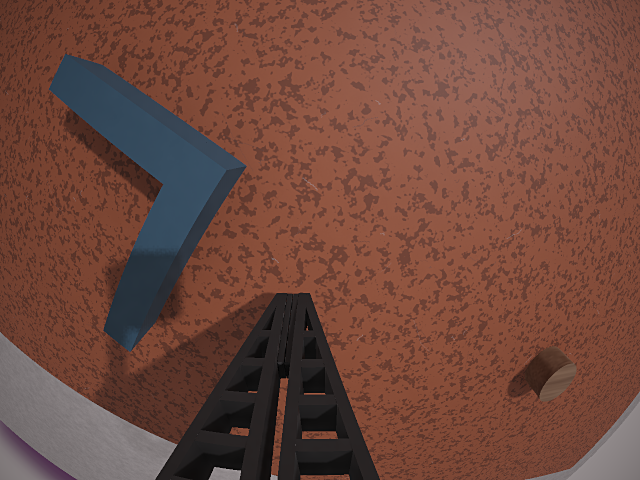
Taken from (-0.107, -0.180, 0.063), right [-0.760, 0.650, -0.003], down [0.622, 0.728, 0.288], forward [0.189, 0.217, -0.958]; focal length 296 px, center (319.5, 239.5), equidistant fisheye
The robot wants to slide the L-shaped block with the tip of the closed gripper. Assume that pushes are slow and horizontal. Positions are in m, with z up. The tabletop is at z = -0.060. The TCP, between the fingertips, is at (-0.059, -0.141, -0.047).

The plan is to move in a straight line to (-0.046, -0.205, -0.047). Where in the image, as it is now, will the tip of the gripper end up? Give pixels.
(169, 209)

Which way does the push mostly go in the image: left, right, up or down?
left

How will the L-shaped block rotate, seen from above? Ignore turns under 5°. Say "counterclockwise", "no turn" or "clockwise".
no turn

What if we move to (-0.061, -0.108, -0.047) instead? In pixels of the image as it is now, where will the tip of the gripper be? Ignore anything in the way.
(346, 346)
